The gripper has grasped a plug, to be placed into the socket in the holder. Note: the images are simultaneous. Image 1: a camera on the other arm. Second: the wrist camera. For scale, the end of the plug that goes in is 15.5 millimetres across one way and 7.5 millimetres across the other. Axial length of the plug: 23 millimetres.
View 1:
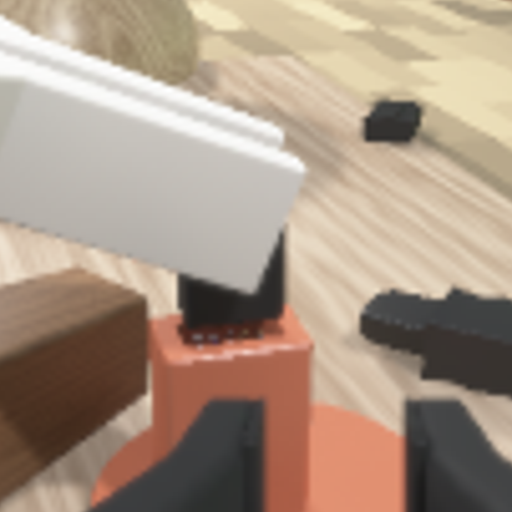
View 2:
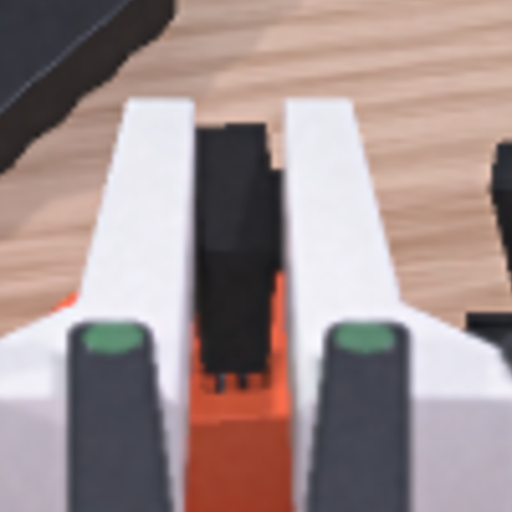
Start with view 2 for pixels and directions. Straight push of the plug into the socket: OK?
Yes. It's lined up and straight, so slide it straight in.

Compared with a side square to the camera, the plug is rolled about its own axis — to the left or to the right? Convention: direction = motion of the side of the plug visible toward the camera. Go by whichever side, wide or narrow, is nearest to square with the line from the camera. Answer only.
right

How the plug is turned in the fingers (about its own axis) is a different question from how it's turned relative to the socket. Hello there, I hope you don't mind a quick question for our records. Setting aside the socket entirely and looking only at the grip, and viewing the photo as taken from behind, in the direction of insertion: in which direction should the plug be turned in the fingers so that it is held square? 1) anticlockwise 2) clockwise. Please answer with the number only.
2

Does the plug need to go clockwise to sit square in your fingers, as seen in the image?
Yes
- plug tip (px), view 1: [231, 313]
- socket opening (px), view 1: [230, 329]
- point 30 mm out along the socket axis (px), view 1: [232, 147]
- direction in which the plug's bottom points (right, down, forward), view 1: [-0.04, 0.96, 0.29]
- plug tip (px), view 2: [229, 318]
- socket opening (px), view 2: [230, 333]
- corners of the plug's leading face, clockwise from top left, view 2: [191, 266], [255, 262], [269, 373], [202, 377]
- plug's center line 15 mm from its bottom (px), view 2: [233, 236]
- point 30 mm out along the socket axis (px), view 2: [239, 160]
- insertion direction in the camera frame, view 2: [-0.03, 0.64, 0.77]
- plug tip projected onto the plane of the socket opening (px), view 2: [228, 332]
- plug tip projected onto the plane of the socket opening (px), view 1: [231, 329]

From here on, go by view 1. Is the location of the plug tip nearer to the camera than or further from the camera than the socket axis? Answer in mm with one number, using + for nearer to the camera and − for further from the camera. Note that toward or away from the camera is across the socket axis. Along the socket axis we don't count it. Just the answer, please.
-0.1
